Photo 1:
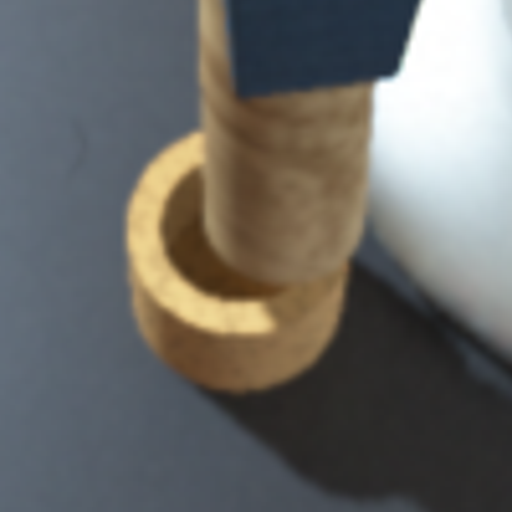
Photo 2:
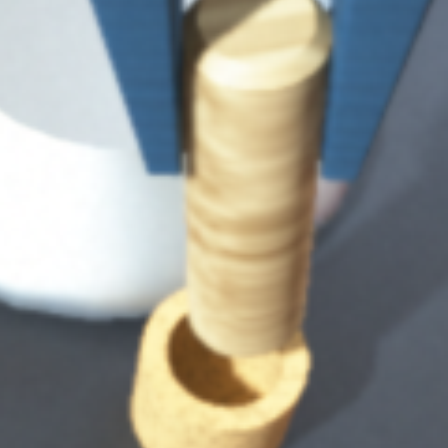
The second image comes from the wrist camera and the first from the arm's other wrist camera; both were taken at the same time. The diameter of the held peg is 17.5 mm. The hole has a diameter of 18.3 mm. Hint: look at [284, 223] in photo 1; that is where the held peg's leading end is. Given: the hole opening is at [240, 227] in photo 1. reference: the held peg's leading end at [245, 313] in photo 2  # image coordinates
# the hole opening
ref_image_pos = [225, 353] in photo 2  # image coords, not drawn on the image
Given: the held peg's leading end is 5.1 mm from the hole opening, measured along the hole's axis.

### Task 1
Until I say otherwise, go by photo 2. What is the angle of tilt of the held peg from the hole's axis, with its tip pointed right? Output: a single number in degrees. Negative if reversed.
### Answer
+7
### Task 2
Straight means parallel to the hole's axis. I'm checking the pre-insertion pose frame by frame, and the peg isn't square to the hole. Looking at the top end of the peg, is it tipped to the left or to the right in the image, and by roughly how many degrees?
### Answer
To the left, about 7°
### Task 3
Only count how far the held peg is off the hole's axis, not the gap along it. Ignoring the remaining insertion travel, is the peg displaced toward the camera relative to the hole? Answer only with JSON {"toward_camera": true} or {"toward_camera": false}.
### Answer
{"toward_camera": false}
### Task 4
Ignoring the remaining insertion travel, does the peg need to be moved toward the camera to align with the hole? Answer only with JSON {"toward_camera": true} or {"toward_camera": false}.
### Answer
{"toward_camera": true}
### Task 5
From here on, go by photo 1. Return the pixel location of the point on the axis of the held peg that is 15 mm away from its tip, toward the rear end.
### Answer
[286, 151]
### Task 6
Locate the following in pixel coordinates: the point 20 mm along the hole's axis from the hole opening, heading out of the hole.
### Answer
[243, 152]
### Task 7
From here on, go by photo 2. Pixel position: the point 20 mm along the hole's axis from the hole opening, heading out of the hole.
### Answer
[243, 287]
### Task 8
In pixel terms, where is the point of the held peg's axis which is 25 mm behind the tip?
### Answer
[249, 222]
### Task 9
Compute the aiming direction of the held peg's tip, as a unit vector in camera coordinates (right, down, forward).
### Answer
[0.02, 0.54, 0.84]
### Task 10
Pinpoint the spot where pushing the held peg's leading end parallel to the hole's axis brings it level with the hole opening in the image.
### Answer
[241, 329]
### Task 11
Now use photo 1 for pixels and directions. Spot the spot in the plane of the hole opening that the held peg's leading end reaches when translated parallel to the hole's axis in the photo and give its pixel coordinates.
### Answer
[282, 241]
